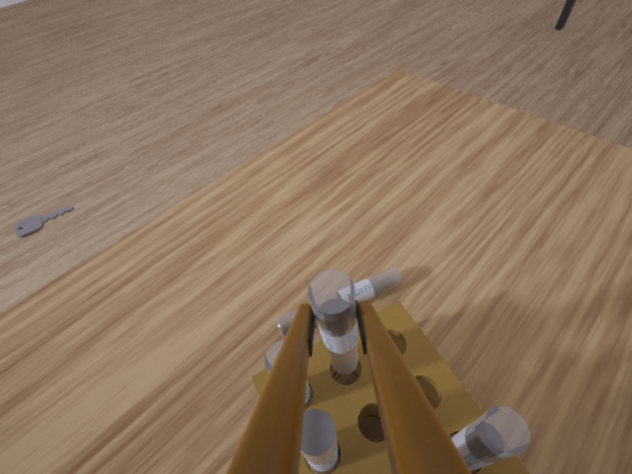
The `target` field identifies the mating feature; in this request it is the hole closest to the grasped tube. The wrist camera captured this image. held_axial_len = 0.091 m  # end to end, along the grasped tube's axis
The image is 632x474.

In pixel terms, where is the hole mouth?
(345, 368)

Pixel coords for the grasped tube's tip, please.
(344, 360)

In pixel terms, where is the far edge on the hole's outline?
(345, 352)

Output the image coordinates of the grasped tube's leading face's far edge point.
(344, 348)

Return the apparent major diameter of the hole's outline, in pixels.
33 px

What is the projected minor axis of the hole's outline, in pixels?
31 px

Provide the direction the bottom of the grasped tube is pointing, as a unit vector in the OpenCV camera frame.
[0.11, 0.52, 0.84]

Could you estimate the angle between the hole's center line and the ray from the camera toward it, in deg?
18°

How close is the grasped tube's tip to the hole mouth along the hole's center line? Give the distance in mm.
1 mm

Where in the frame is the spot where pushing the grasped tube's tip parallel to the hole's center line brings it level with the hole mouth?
(344, 361)

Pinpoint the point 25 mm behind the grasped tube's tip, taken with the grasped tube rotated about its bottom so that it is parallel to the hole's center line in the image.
(344, 341)

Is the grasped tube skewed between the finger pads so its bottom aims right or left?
right

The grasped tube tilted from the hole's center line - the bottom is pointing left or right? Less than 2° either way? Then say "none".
right

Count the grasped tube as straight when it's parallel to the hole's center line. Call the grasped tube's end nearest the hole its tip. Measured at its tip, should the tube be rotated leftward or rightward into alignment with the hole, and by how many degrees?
Leftward, 2°

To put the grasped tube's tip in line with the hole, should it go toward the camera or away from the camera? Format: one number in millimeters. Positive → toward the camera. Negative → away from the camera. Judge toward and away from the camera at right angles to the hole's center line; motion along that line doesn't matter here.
3

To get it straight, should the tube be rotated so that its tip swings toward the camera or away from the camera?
Toward the camera

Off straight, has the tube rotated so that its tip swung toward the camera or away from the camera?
Away from the camera

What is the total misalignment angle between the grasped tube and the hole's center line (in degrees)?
8°
